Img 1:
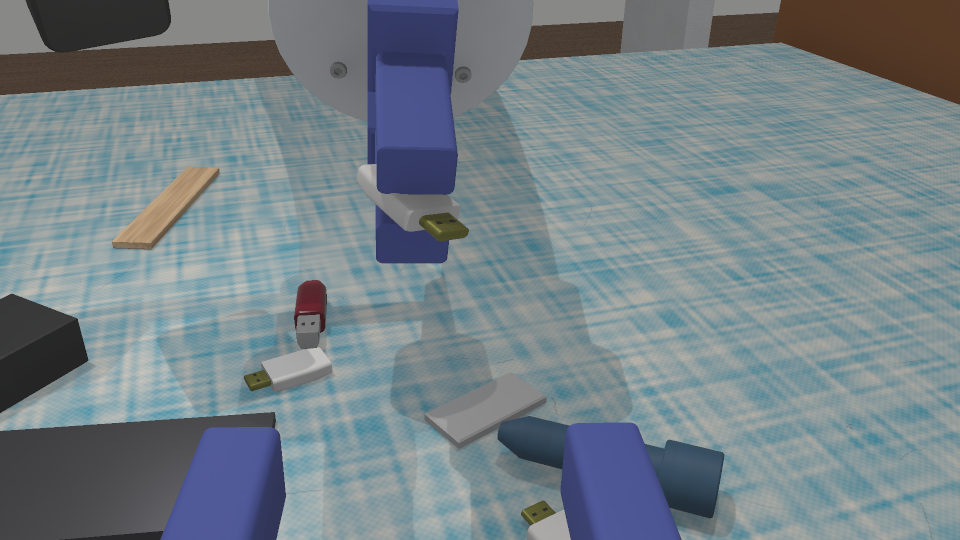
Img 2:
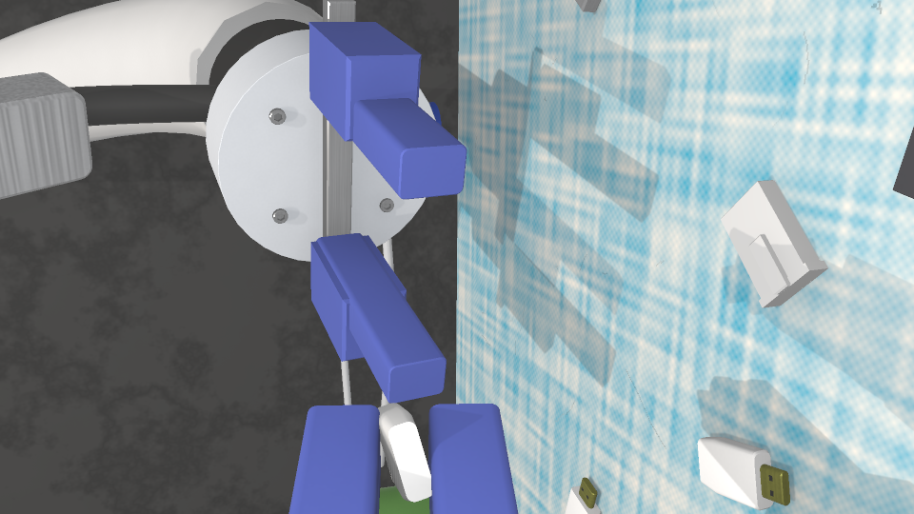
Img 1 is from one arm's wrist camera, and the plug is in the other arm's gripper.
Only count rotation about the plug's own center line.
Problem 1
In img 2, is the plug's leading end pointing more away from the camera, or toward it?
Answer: Away
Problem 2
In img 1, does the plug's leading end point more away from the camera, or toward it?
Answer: Toward
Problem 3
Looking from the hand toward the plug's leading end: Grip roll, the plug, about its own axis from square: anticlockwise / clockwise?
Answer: Anticlockwise
